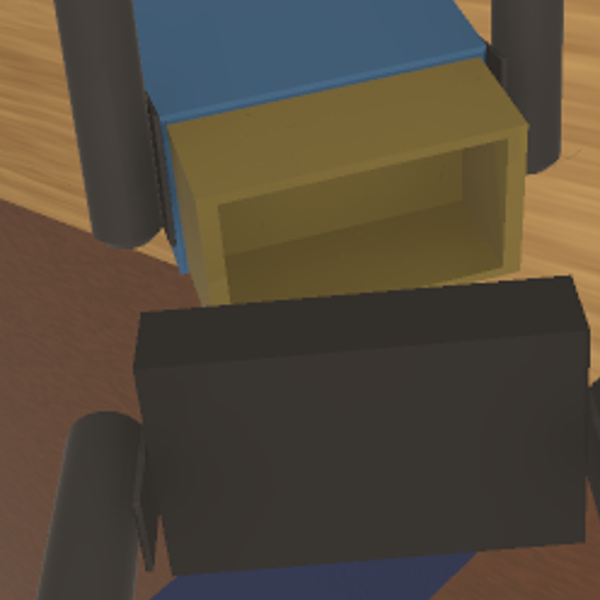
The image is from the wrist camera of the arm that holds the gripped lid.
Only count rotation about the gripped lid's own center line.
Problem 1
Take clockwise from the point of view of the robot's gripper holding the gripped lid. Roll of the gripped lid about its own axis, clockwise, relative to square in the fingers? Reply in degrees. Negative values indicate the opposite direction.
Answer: 0

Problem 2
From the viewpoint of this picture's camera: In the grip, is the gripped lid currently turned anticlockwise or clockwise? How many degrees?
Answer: 0°
